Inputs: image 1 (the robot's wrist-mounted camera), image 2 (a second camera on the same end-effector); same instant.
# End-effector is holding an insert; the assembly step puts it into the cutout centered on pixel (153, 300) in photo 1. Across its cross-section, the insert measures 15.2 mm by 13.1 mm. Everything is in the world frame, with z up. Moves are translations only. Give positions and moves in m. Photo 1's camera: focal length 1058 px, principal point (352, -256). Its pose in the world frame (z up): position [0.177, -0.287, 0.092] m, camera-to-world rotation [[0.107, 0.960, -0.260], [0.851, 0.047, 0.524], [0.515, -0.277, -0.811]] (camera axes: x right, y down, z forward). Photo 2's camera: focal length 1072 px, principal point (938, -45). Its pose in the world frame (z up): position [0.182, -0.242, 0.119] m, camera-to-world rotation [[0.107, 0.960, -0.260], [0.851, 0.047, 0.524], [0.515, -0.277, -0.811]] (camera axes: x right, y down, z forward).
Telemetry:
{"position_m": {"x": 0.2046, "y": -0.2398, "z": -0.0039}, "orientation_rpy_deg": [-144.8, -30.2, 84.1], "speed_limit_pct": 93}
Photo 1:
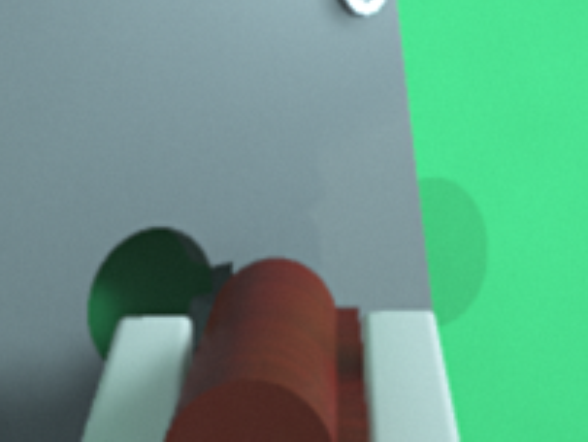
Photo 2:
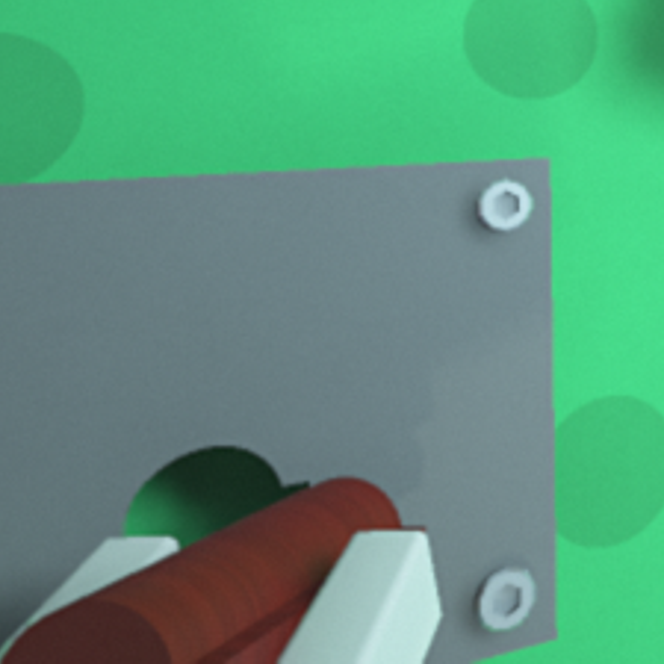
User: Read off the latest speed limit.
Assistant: 93%
